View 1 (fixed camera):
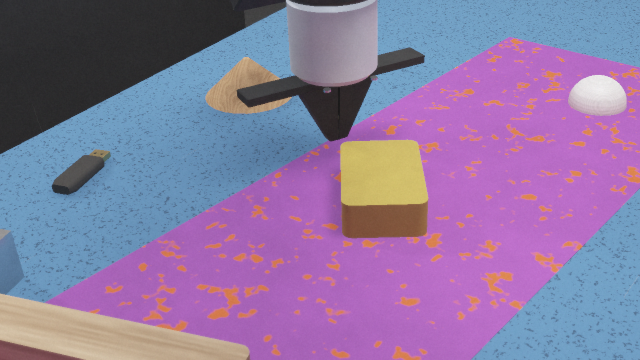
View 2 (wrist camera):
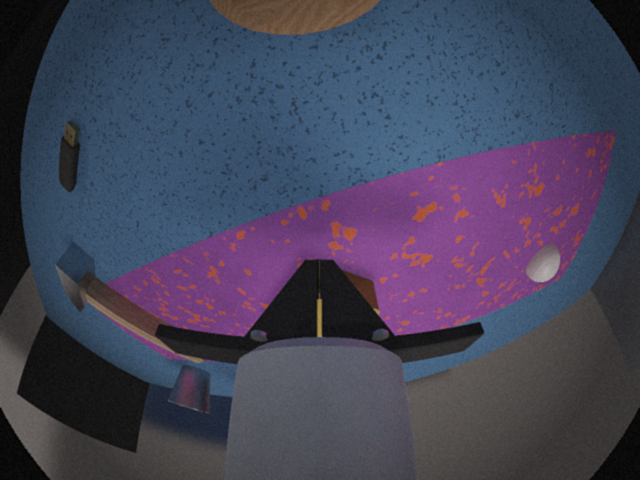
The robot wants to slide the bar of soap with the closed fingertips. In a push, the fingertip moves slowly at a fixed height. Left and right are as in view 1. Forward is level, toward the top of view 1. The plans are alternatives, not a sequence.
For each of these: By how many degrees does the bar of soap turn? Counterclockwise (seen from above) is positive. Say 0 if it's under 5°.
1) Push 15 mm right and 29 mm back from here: 0
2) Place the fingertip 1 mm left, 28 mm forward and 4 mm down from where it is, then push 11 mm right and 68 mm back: 12
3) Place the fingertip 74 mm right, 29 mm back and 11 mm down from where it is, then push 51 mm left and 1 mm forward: 44
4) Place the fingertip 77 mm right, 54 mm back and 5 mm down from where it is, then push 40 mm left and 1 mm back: 0
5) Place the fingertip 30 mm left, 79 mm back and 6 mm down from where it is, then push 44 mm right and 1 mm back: 24
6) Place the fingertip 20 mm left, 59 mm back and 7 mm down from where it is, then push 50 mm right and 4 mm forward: 0
